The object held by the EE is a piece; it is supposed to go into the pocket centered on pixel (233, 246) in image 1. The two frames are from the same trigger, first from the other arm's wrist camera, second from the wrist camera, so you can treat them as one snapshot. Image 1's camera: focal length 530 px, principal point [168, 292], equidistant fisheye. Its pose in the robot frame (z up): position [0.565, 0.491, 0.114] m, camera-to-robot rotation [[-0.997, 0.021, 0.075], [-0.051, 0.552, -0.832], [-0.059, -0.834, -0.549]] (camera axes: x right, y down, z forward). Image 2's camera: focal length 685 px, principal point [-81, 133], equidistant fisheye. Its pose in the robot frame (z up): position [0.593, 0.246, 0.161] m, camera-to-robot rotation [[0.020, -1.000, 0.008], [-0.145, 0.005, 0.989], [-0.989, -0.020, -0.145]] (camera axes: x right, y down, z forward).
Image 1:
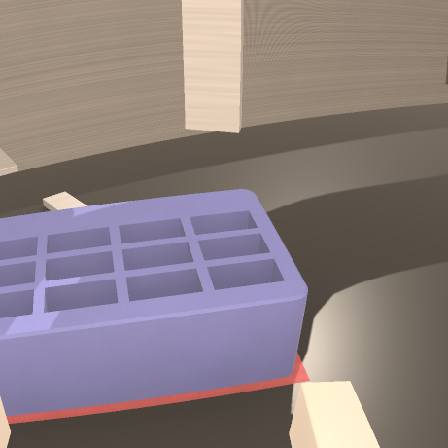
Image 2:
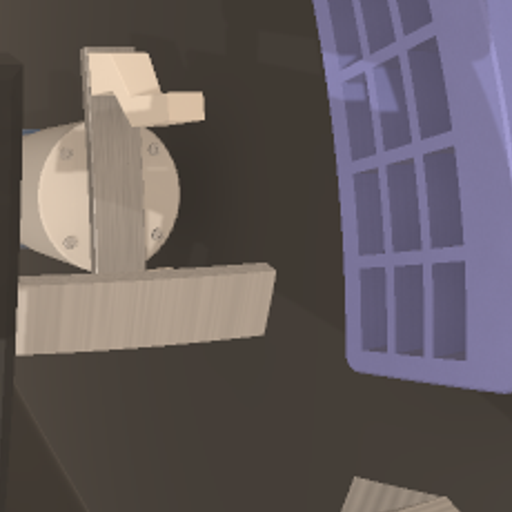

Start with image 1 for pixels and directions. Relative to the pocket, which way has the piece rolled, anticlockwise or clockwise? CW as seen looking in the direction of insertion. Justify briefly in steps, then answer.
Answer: Across its tip, its midline runs from [187, 126] to [240, 130]
Matched to the pocket, that would run from [187, 130] to [239, 126]
So it's rolled about 24° clockwise
Answer: clockwise
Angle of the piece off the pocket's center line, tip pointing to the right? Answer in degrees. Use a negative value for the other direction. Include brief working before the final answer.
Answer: Tip at [213, 128]
30 mm back along its center line: [212, 15]
If it were straight, that would be at [212, 15]
The difference has a component of 0.0 px to the left
At about 4.21 px/mm, that's 0.0 / 4.21 = 0.0 mm
Its back end leans asin(0.0 / 30) = 0° that way
Answer: 0
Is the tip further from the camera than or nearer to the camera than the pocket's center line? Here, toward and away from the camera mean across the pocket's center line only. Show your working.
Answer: Image 1: tip at [213, 128], pocket at [233, 246]
Image 2: tip at [266, 298], pocket at [409, 310]
Let g be the gap along the axis, d the offset away from image 1's camera, and s the offset to the right in image 1
s ≈ -6.3 mm
In image 1 it looks 30.6 mm out along the axis: 0.81 g + 0.58 d + 0.01 s = 30.6
In image 2 it looks 28.8 mm out along the axis: 0.75 g - 0.62 d + 0.24 s = 28.8
Solving: g = 39.0 mm, d = -1.7 mm
Answer: nearer
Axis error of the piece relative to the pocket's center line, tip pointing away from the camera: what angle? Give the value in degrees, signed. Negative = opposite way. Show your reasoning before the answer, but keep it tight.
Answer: Tip at [213, 128]
30 mm back along its center line: [212, 15]
If it were straight, that would be at [212, 15]
The difference has a component of 0.0 px further from the camera
At about 0.76 px/mm, that's 0.0 / 0.76 = 0.0 mm
Its back end leans asin(0.0 / 30) = 0° that way
Answer: 0
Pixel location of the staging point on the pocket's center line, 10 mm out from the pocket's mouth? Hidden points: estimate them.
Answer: [234, 218]
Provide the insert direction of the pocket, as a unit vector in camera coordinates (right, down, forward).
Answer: [0.04, 0.76, 0.65]
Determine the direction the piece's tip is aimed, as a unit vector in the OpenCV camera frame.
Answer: [0.04, 0.76, 0.65]
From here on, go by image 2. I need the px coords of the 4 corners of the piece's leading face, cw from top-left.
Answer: [267, 262], [277, 270], [264, 334], [255, 325]
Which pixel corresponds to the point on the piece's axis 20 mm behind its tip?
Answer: [176, 307]
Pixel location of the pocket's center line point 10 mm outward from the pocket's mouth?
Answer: [376, 316]
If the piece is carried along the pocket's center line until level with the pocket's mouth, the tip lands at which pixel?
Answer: [407, 281]
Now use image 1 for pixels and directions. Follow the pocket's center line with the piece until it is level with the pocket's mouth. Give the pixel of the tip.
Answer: [212, 249]
